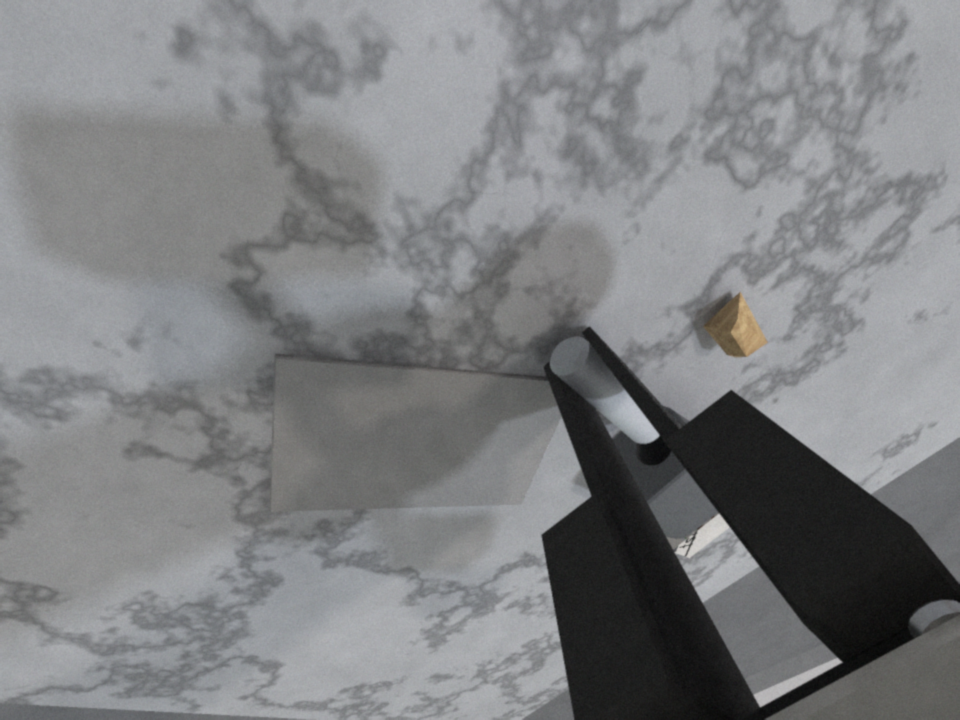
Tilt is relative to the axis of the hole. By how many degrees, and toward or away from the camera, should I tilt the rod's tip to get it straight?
3 degrees, toward the camera.
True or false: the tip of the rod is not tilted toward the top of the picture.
True
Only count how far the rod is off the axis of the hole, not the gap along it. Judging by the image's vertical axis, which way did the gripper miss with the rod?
Up
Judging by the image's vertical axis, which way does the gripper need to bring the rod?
Down
